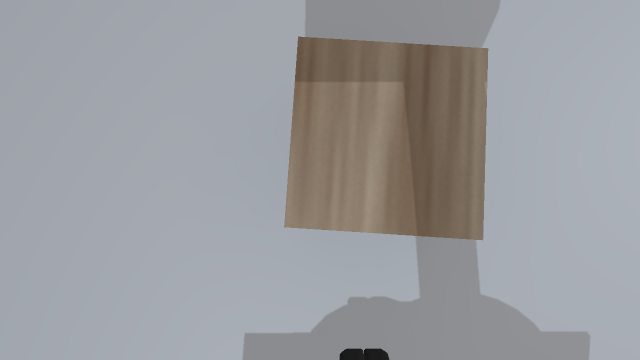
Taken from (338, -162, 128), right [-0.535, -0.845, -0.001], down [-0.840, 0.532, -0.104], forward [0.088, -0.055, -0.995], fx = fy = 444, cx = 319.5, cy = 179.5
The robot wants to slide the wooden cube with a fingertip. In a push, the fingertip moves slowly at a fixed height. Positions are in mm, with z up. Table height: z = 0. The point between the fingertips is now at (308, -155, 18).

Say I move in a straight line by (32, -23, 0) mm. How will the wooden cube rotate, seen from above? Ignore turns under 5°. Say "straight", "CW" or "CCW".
straight
